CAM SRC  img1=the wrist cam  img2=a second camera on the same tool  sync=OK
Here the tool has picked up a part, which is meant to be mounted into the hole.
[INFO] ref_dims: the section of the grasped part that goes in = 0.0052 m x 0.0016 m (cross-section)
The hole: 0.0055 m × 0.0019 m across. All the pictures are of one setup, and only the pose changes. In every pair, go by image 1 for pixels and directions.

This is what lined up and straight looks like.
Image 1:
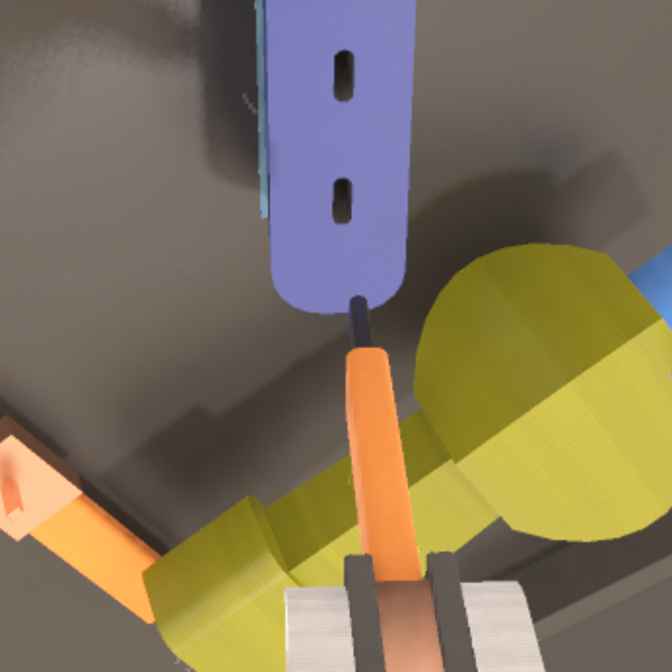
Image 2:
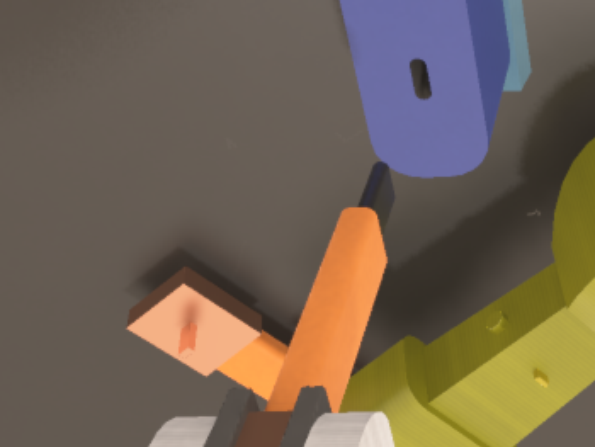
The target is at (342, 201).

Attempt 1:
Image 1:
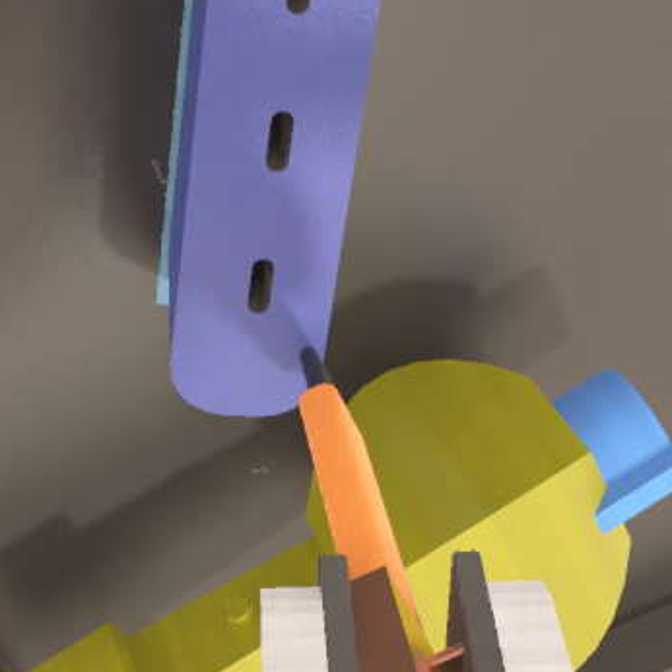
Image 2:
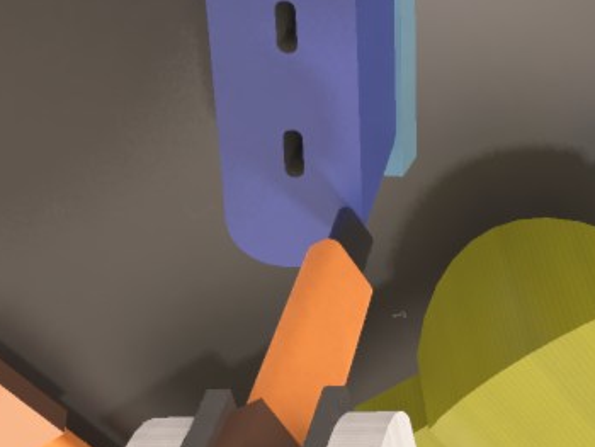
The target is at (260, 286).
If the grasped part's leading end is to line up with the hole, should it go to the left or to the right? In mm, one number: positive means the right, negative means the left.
-3.7
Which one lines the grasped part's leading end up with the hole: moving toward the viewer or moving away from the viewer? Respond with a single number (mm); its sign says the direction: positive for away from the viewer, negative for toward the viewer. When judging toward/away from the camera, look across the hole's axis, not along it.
-9.2
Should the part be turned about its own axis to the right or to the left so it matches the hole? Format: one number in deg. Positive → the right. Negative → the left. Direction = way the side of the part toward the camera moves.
31.5
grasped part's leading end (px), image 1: (316, 369)
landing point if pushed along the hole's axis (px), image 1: (315, 367)
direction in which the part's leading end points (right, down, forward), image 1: [-0.10, -0.37, 0.92]
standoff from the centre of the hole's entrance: 0.3 mm
